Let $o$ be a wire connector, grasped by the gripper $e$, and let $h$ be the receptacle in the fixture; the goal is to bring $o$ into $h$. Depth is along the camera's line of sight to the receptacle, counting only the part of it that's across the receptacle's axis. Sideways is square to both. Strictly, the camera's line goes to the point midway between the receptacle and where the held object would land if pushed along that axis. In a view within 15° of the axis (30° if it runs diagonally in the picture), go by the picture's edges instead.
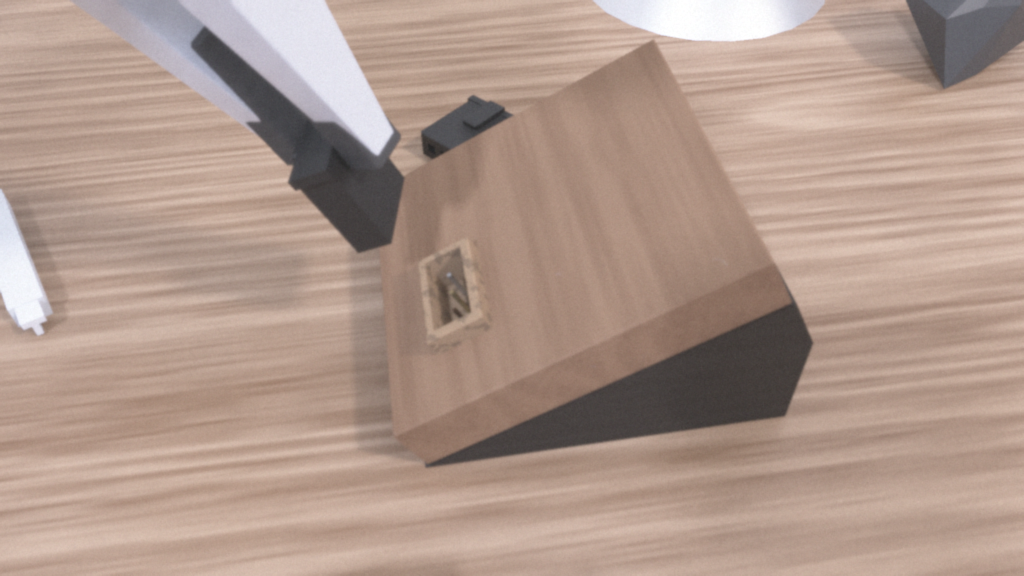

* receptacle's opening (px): (447, 286)
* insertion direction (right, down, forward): [0.47, 0.56, 0.69]
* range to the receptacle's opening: 14.5 cm
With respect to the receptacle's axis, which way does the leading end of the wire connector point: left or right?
left
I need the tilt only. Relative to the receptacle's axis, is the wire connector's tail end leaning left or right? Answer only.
right
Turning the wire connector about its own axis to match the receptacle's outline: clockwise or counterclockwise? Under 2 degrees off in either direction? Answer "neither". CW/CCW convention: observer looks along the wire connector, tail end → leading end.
counterclockwise
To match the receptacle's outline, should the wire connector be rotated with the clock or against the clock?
against
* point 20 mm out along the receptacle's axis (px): (380, 214)
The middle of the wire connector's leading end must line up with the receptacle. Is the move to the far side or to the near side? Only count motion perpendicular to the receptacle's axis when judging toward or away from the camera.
near side
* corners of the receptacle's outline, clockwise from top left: (424, 263), (459, 245), (471, 312), (433, 331)
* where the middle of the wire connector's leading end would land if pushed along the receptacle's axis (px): (417, 252)
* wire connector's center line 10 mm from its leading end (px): (350, 177)
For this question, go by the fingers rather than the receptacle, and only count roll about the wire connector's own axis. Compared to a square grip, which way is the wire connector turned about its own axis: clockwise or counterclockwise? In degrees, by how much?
counterclockwise, 25 degrees
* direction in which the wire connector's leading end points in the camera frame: [0.43, 0.58, 0.69]
